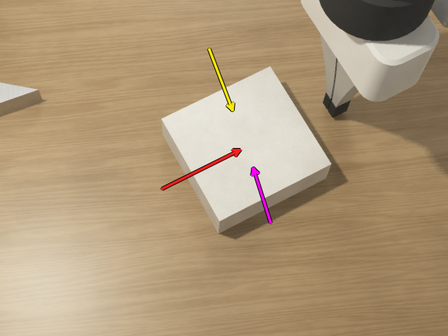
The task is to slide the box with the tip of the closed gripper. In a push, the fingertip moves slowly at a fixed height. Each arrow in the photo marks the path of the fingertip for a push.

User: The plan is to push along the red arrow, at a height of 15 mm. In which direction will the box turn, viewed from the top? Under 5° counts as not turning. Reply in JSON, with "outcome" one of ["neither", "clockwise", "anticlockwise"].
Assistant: {"outcome": "neither"}
